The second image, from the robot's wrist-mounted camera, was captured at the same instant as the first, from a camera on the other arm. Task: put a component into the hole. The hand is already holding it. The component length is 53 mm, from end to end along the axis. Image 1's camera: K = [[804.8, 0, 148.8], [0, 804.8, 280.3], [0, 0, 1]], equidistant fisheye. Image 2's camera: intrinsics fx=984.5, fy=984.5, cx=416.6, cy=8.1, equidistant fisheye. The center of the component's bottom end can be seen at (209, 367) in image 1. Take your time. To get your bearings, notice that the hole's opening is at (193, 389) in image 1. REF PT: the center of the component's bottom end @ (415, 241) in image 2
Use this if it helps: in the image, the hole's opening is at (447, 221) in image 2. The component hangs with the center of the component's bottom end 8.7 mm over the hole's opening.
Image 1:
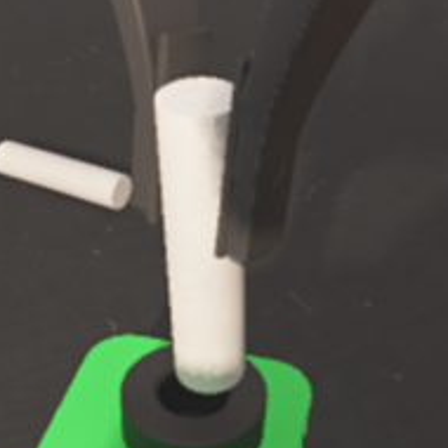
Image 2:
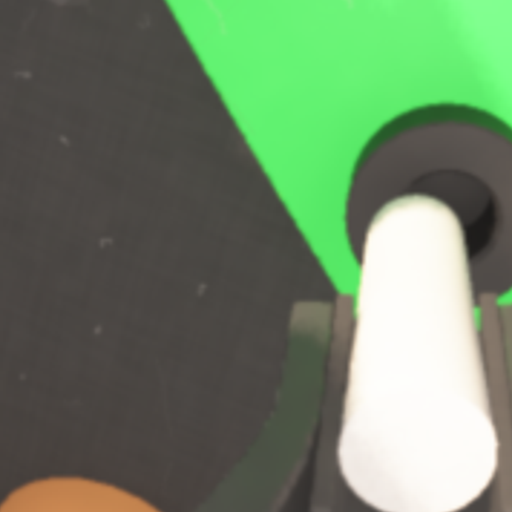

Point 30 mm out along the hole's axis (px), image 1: (196, 257)
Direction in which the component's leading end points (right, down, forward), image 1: [0.07, 0.77, 0.63]
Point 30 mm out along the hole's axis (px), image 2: (456, 323)
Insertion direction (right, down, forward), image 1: [0.02, 0.80, 0.60]
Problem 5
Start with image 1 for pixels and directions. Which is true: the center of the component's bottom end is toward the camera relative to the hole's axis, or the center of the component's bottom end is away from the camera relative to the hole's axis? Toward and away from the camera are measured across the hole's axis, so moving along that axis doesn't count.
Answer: Toward
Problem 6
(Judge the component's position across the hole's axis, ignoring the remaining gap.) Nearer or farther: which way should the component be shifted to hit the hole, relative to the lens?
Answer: Farther
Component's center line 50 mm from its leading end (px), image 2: (417, 438)
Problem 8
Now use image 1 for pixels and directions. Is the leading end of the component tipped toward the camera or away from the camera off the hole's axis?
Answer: Away
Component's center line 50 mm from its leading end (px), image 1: (199, 112)
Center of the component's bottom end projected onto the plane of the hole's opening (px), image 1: (208, 402)
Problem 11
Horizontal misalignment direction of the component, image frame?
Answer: right
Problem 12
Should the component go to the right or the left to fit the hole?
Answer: It should go to the left.
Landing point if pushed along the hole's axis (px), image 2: (415, 216)
